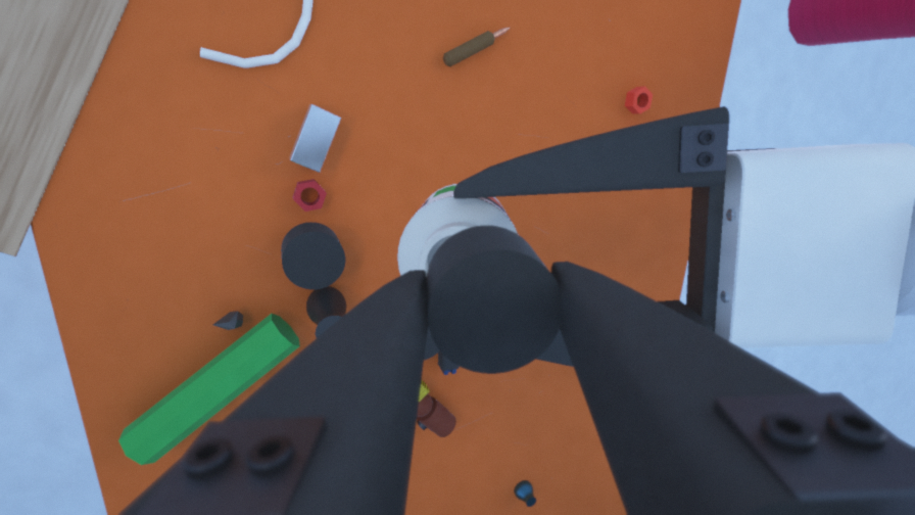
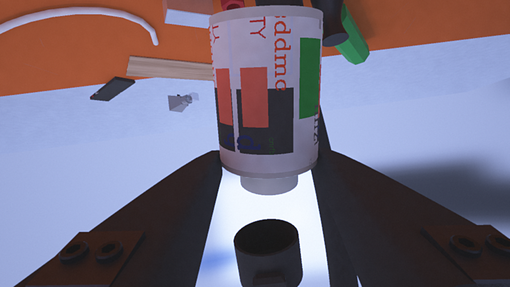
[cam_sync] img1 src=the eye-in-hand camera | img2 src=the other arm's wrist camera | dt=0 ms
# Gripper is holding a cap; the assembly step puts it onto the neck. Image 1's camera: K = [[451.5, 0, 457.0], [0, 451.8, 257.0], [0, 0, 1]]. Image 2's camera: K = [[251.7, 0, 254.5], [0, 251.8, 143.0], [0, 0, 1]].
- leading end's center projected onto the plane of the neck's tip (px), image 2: [264, 189]
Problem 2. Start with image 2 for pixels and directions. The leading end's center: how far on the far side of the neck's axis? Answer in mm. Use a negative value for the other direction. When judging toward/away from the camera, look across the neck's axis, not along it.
-9.6
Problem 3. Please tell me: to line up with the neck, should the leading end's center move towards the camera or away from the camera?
away
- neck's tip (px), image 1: [459, 267]
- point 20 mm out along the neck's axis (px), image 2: [269, 210]
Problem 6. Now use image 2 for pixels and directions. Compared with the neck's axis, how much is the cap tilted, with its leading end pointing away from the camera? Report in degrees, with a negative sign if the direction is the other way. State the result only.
5
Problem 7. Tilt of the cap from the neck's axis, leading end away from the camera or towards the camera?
away
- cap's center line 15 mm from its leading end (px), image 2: [268, 256]
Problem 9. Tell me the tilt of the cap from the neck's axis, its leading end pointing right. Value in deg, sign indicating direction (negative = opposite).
-6
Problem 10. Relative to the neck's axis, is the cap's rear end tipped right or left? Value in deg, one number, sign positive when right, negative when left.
6
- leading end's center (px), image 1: [483, 280]
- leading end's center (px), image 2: [265, 235]
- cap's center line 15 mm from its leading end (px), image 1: [490, 297]
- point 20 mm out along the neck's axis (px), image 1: [458, 281]
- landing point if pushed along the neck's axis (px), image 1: [481, 259]
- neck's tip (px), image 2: [269, 182]
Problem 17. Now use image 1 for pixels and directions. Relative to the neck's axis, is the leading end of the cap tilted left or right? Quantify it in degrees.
6 deg left
